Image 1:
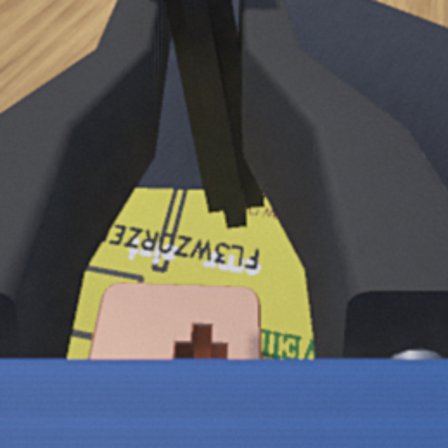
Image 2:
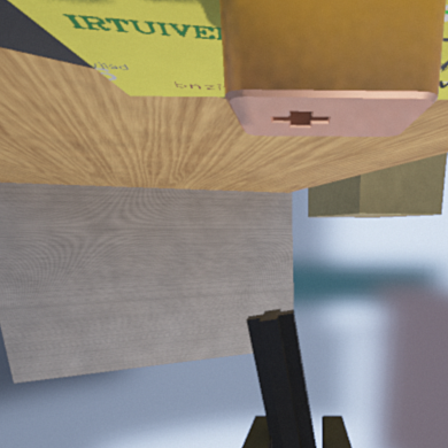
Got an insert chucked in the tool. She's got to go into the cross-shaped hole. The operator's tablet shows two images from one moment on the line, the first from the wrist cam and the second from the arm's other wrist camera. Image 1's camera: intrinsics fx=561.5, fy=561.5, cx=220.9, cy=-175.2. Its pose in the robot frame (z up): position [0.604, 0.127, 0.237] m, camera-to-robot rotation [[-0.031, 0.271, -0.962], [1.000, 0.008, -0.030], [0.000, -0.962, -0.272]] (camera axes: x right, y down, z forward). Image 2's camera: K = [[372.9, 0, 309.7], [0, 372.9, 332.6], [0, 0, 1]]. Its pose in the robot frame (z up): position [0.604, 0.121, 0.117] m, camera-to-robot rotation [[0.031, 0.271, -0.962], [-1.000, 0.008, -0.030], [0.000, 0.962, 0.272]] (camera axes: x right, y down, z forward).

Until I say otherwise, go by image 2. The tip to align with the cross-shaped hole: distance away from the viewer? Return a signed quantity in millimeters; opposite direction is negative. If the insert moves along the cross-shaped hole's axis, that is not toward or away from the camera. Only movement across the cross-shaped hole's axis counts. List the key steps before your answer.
Image 2: tip at [270, 314], cross-shaped hole at [300, 120]
Image 1: tip at [236, 200], cross-shaped hole at [200, 354]
Let g be the gap along the axis, d the offset away from image 2's camera, and s the offset to the right in image 2
s ≈ -7.3 mm
In image 2 it looks 39.9 mm out along the axis: 0.97 g + 0.24 d + 0.01 s = 39.9
In image 1 it looks 21.6 mm out along the axis: 0.51 g + 0.85 d + 0.1 s = 21.6
Solving: g = 40.8 mm, d = 1.8 mm
Answer: -1.8
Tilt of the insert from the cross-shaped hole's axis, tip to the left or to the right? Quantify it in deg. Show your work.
Tip at [270, 314]
30 mm back along its center line: [291, 427]
If it were straight, that would be at [273, 428]
The difference has a component of 17.4 px to the right
At about 3.9 px/mm, that's 17.4 / 3.9 = 4.5 mm
Its tail end leans asin(4.5 / 30) = 9° that way, so its tip points to the left
Answer: Left, 9°
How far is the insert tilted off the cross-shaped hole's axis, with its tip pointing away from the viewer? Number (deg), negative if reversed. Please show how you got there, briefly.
If it were straight, the insert would be seen about 103° from end-on
It's seen about 101° from end-on
Its tail end leans 103 - 101 = 2° toward the viewer, so its tip points away from the viewer
Answer: +2
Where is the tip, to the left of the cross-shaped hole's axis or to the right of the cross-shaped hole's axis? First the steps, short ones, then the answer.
Tip at [270, 314], cross-shaped hole at [300, 120]
Gap along the axis ≈ 40.8 mm
Pushed straight in, it lands at [264, 121]
Its miss has a component of 35.8 px to the left
Scale that way ≈ 4.9 px/mm
Offset = 35.8 / 4.9 = 7.3 mm
Answer: Left
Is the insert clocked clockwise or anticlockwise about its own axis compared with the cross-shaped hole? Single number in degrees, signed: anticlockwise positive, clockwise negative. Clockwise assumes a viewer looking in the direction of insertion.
+2
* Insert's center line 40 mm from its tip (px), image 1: [204, 26]
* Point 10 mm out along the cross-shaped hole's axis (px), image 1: [200, 320]
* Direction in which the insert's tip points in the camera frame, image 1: [0.15, 0.95, 0.27]
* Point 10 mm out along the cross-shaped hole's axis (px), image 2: [300, 173]
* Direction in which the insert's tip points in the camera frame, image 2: [-0.15, -0.95, -0.26]
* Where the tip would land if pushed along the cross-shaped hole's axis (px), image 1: [235, 348]
